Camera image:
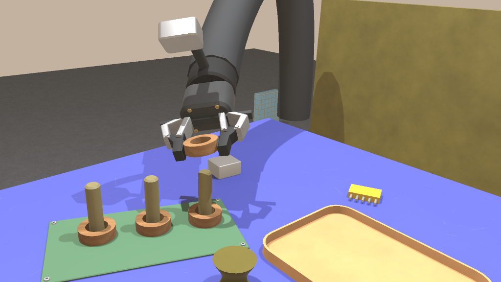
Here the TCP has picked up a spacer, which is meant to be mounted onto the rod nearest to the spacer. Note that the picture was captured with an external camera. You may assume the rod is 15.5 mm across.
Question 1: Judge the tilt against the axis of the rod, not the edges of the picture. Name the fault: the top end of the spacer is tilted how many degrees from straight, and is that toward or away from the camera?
3 degrees away from the camera

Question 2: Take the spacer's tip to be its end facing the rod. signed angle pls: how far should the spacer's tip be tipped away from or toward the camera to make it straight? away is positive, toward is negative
+3°

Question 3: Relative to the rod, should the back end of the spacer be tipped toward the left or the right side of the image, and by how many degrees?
Toward the right side, 11 degrees

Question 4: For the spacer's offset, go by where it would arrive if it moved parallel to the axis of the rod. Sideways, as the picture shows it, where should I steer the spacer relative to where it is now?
Further right
